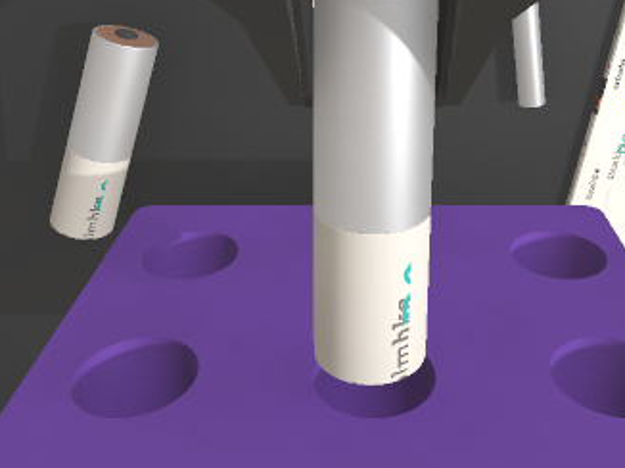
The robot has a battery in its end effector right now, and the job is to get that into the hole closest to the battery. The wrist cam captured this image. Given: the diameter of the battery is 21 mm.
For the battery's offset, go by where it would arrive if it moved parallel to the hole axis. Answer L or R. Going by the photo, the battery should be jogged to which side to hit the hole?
R
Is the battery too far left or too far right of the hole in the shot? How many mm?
Left, 0.8 mm
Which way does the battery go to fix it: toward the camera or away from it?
Away from the camera, 1.9 mm.
